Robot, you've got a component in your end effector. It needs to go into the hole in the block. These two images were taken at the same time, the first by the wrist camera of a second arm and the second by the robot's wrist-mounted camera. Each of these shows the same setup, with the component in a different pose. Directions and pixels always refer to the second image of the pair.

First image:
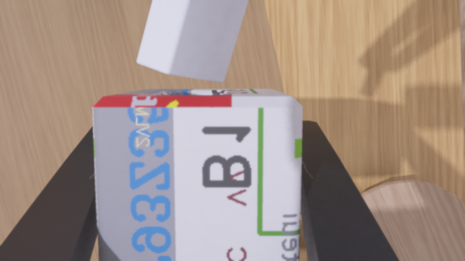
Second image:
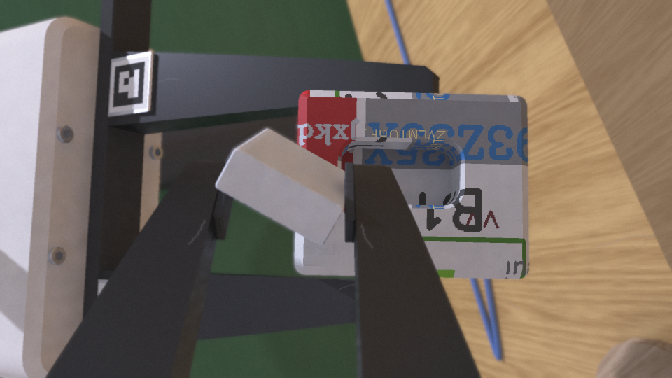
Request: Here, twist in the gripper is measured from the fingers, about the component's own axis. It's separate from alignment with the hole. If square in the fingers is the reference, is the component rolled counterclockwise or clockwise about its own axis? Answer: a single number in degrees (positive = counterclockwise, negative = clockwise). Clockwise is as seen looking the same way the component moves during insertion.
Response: -28
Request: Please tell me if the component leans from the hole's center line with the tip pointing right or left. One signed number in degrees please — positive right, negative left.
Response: 4
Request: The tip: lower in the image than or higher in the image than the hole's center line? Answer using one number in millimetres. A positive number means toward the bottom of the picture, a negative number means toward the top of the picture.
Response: -0.8
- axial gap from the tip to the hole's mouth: 4.1 mm

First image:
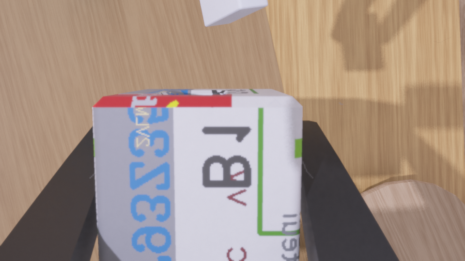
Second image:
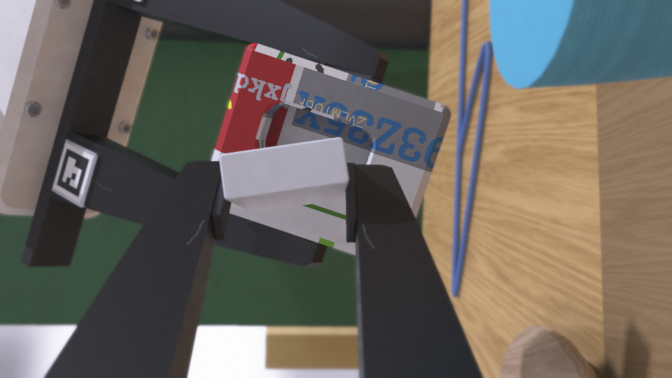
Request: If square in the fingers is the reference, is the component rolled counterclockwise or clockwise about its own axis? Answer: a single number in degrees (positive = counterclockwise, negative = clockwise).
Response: 10
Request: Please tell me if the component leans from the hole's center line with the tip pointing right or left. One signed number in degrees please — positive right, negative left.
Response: -4
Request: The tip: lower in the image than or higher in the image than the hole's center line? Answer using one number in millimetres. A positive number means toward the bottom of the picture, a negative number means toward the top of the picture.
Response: 8.4
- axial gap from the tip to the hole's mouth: 16.7 mm

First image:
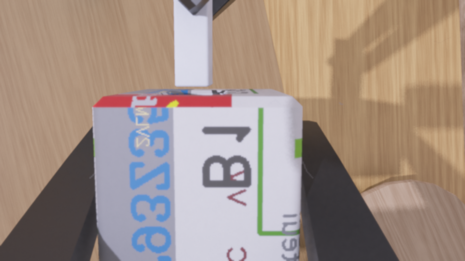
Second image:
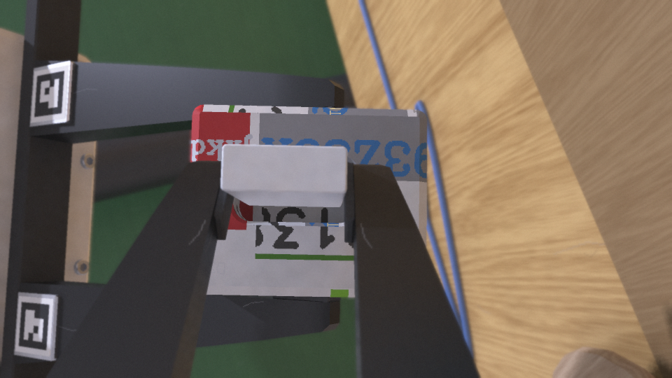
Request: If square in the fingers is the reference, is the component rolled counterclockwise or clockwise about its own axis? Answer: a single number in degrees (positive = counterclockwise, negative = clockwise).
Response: 0
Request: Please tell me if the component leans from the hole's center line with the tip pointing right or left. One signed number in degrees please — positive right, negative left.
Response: 0
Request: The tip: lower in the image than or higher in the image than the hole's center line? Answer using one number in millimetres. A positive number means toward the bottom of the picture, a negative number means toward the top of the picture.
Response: 0.0
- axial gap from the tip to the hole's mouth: 1.6 mm

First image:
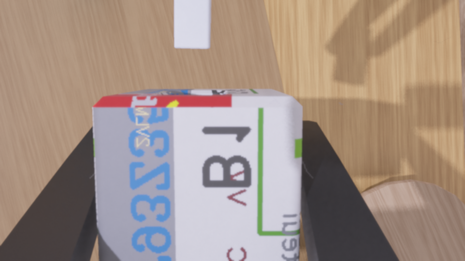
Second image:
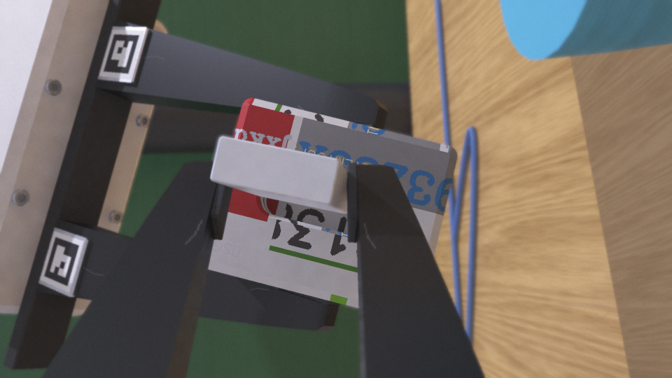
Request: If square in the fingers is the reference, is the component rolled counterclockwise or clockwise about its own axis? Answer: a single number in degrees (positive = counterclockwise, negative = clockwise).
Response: -11
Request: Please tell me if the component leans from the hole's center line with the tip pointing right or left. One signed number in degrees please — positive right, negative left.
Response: 4
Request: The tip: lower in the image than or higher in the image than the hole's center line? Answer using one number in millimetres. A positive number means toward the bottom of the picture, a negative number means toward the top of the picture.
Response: -0.6
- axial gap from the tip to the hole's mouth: 9.7 mm

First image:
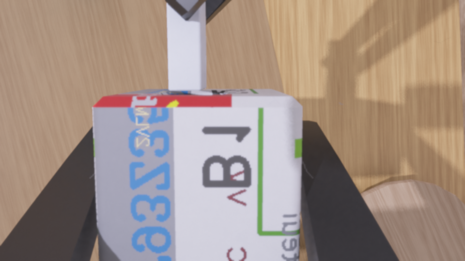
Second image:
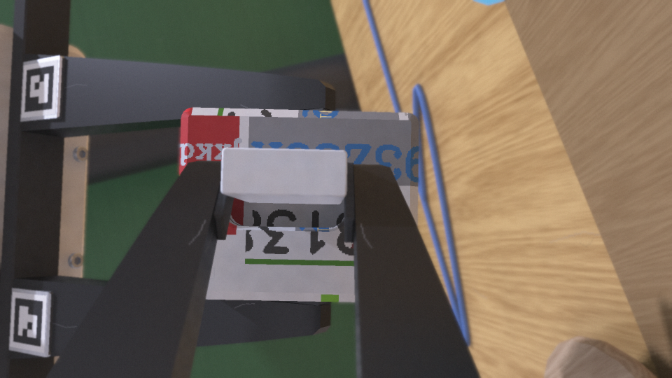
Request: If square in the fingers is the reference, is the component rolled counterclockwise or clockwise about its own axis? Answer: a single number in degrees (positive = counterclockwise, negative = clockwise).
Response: 0
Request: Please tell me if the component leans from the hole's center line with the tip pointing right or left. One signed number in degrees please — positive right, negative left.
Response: 0
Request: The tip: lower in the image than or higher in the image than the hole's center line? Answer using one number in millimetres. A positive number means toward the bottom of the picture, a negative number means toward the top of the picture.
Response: -1.6
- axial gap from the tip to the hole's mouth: 0.6 mm
